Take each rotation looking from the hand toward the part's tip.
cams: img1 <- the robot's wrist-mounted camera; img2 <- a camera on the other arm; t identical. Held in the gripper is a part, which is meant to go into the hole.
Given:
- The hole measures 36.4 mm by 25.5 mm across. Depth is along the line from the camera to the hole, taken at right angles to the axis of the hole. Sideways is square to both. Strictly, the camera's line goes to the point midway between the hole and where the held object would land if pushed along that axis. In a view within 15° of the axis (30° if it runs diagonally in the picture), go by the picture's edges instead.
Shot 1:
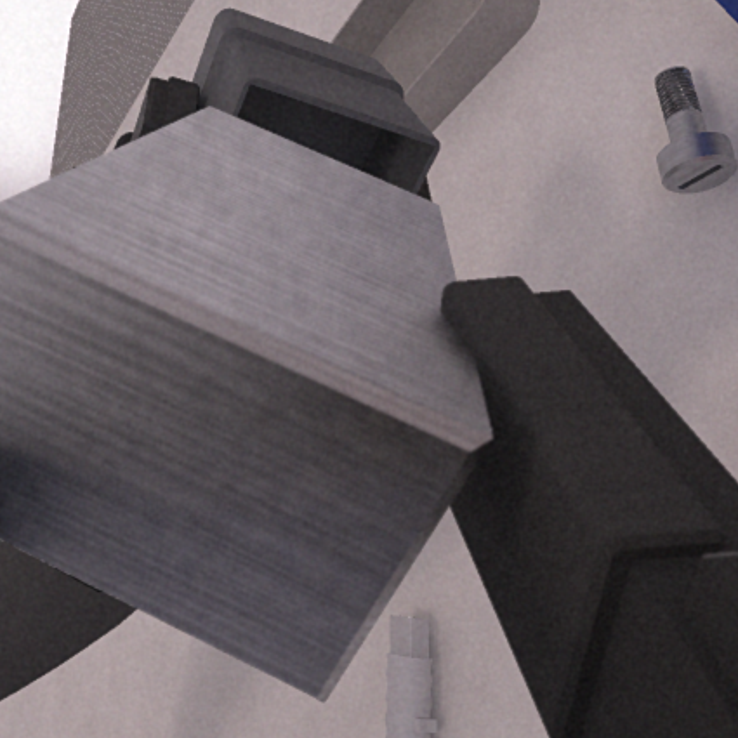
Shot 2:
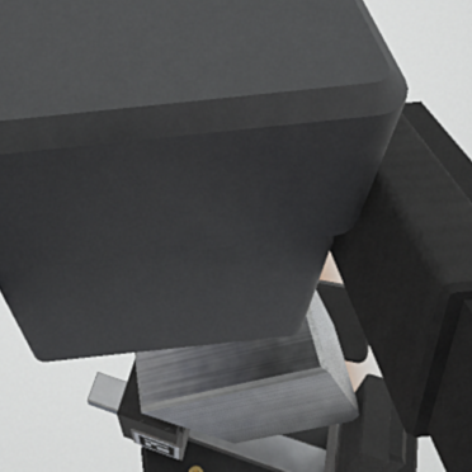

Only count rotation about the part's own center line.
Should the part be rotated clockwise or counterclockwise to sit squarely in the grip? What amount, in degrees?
Counterclockwise, 26 deg

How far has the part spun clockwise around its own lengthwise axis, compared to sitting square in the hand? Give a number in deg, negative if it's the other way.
26
